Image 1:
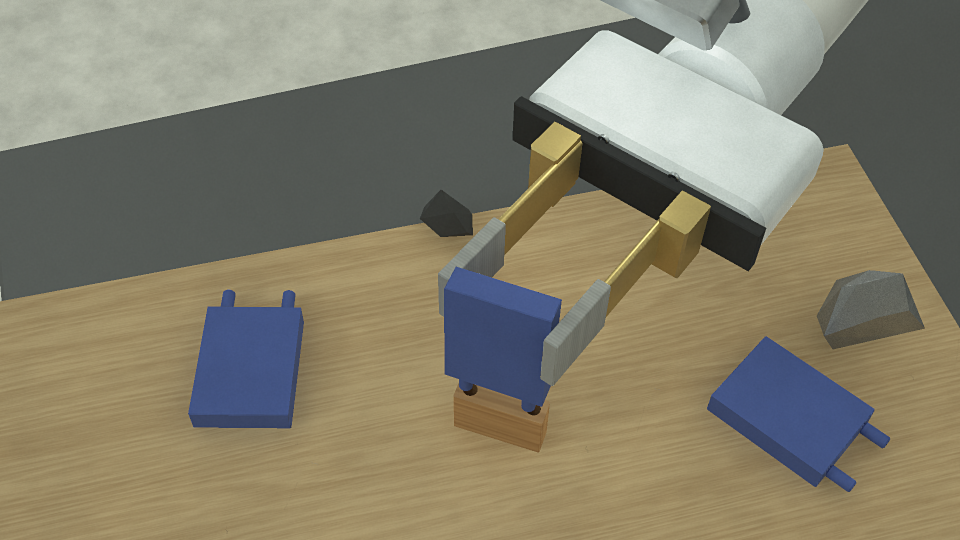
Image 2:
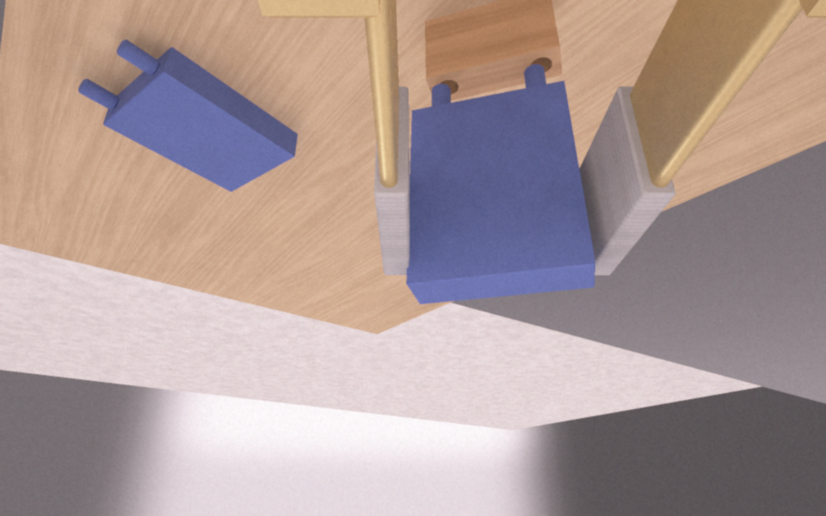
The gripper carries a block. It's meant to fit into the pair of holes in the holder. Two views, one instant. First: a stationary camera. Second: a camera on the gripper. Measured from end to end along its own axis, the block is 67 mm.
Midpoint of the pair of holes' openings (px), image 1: [501, 399]
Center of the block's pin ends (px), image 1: [496, 396]
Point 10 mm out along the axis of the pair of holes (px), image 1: [502, 386]
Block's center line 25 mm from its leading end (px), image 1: [498, 360]
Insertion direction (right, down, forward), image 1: [-0.02, 0.60, 0.80]
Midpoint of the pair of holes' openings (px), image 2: [493, 76]
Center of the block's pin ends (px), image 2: [486, 80]
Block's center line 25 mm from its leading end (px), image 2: [490, 145]
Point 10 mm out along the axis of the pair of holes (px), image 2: [496, 102]
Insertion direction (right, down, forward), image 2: [0.00, -0.89, 0.45]
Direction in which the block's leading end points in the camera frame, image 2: [0.02, -0.87, 0.49]
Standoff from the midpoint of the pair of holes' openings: 1 mm
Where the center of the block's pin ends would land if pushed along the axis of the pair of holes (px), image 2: [486, 78]
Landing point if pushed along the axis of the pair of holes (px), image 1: [496, 397]

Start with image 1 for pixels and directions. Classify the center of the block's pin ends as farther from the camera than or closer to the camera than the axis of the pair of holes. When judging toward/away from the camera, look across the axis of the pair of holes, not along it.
Farther

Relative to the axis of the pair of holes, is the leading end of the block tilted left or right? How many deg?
0°

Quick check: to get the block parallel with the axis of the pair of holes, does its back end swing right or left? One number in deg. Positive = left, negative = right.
0

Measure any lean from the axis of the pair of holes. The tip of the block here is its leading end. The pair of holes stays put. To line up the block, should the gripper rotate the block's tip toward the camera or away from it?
Rotate the tip 3° away from the camera.

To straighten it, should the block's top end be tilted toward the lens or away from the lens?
Toward the lens, 3 degrees.

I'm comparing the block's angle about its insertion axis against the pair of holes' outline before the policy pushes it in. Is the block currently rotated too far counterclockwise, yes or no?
No.

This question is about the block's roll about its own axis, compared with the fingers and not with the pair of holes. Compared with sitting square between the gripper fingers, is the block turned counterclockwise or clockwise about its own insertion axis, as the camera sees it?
Counterclockwise

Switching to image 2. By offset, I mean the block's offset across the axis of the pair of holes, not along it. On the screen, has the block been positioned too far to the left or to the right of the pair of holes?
It has been positioned too far to the left.

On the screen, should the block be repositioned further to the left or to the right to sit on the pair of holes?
It should be repositioned further to the right.
